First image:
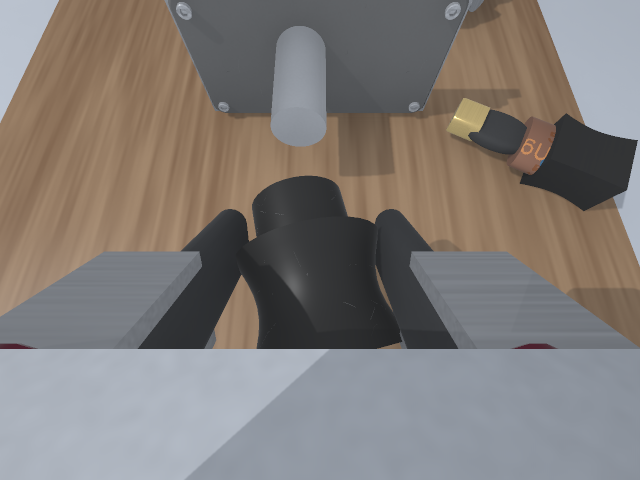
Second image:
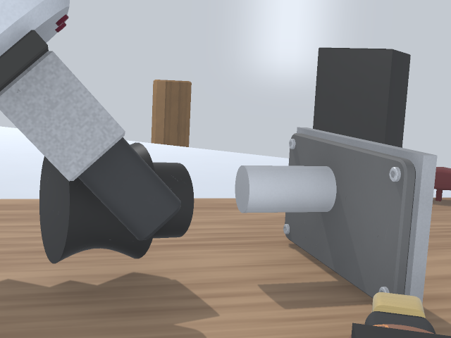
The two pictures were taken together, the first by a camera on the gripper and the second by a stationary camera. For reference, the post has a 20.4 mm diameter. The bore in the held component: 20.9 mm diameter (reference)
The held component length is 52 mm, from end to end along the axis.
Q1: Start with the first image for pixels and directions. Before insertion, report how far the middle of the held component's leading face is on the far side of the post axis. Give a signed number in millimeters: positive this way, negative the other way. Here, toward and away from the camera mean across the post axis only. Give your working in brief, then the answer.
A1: The first image: leading end at (297, 202), post at (298, 128)
The second image: leading end at (177, 200), post at (241, 189)
Let g be the gap along the axis, d the offset away from the first image's camera, and s the offset to the right in the first image
s ≈ 0.3 mm
In the first image it looks 24.1 mm out along the axis: 0.75 g + 0.66 d = 24.1
In the second image it looks 4.6 mm across the axis (down is positive): 0.96 d + 0.27 s = 4.6
Solving: g = 28.0 mm, d = 4.7 mm
Answer: 4.7
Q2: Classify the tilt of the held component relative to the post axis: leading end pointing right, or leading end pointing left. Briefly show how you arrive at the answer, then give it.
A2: Leading end at (297, 202)
30 mm back along its center line: (315, 284)
If it were straight, that would be at (294, 288)
The difference has a component of 21.1 px right
At about 3.19 px/mm, that's 21.1 / 3.19 = 6.6 mm
Its back end leans asin(6.6 / 30) = 13° that way, so its leading end points left
Answer: left
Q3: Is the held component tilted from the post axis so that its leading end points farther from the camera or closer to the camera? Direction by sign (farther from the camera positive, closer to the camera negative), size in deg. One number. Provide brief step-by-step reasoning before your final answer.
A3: If it were straight, the held component would be seen about 63° from end-on
It's seen about 60° from end-on
Its back end leans 63 - 60 = 3° closer to the camera, so its leading end points farther from the camera
Answer: 3
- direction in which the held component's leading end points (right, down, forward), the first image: [-0.23, -0.90, 0.37]
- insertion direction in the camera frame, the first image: [0.00, -0.94, 0.33]
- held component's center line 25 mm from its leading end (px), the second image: (120, 200)
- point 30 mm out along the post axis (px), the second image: (173, 189)
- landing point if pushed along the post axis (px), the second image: (241, 199)
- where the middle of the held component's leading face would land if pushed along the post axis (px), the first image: (299, 137)
